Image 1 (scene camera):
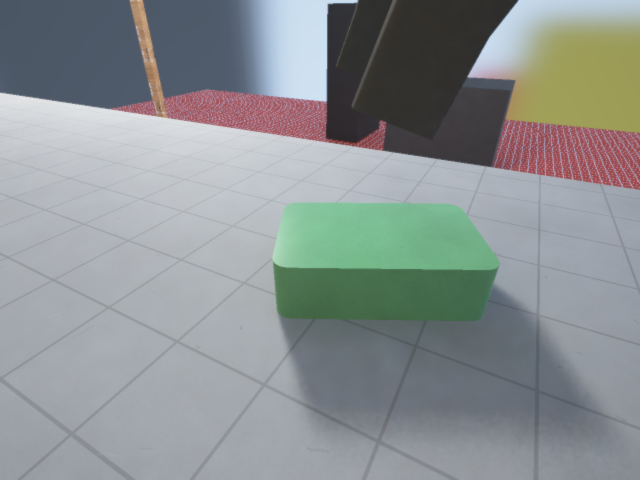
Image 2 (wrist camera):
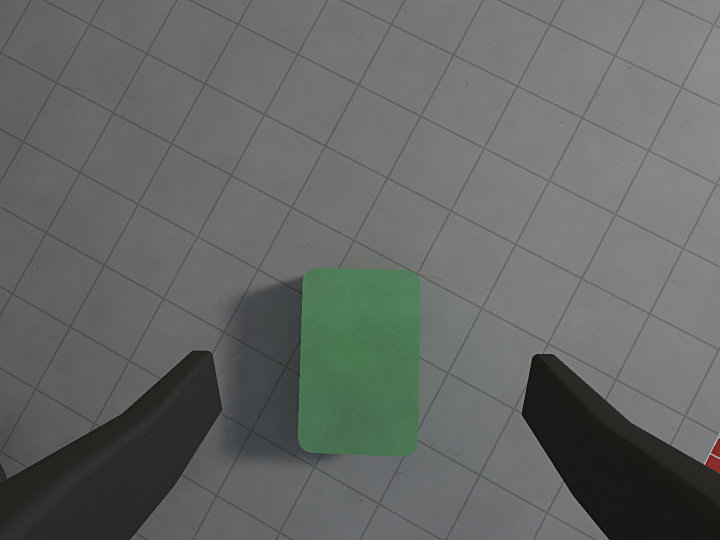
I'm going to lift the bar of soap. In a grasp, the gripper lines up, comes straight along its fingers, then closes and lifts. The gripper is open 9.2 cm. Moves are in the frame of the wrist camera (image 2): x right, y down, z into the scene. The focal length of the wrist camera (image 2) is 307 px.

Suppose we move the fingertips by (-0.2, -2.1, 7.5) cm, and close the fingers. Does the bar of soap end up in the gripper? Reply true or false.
true
